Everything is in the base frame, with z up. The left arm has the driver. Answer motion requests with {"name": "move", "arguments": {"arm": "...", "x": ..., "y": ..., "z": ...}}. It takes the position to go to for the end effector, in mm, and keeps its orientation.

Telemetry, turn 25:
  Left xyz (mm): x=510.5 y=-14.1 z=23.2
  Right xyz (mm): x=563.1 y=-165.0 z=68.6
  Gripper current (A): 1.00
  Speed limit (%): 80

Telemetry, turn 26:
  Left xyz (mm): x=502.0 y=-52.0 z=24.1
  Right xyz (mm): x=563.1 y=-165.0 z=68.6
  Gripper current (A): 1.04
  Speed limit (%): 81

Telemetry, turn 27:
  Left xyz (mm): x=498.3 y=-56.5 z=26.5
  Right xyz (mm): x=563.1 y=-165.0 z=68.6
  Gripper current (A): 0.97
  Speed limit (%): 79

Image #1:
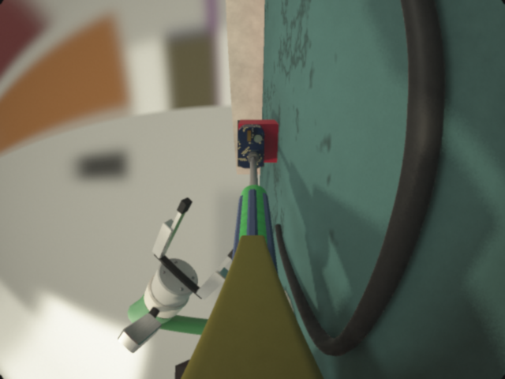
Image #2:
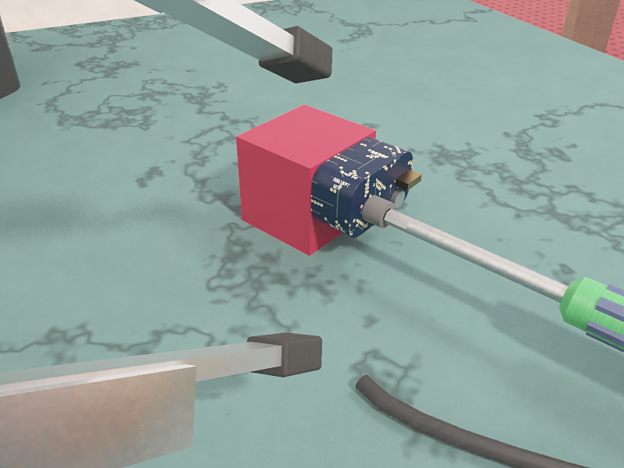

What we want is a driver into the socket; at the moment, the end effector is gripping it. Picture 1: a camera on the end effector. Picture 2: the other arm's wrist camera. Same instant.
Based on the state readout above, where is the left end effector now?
x=498.3 y=-56.5 z=26.5
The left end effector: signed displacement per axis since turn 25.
x=-12.2 y=-42.4 z=3.3
